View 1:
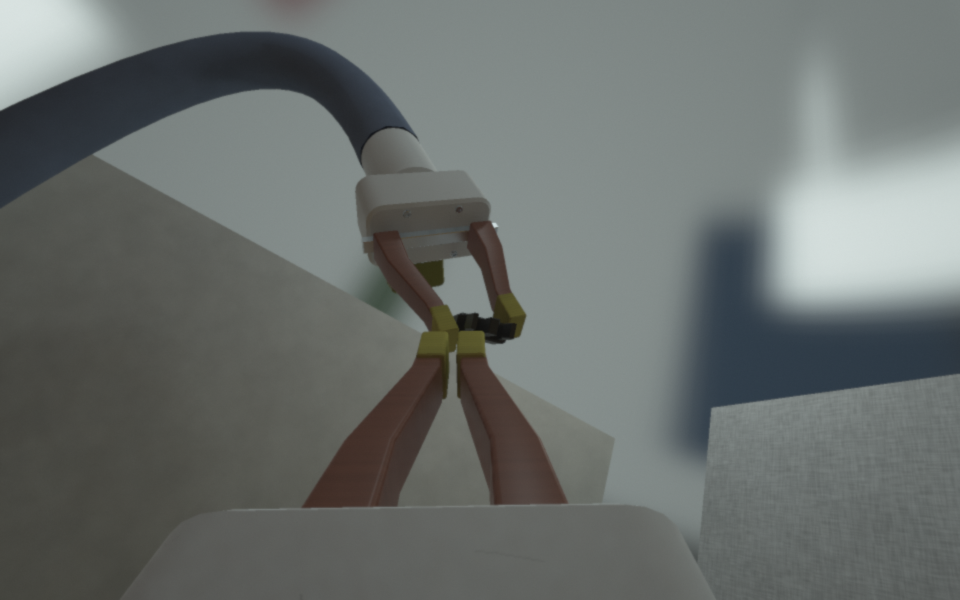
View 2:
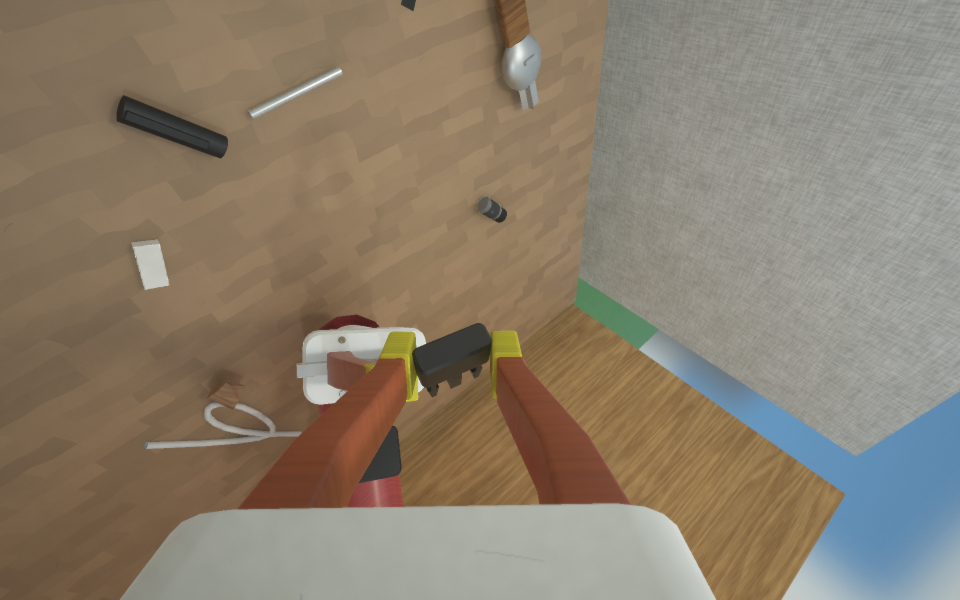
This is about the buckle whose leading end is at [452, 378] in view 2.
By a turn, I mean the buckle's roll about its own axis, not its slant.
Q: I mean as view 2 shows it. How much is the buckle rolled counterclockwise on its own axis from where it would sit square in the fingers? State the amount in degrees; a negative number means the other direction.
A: 25.1
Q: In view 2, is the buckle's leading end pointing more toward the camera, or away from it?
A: away
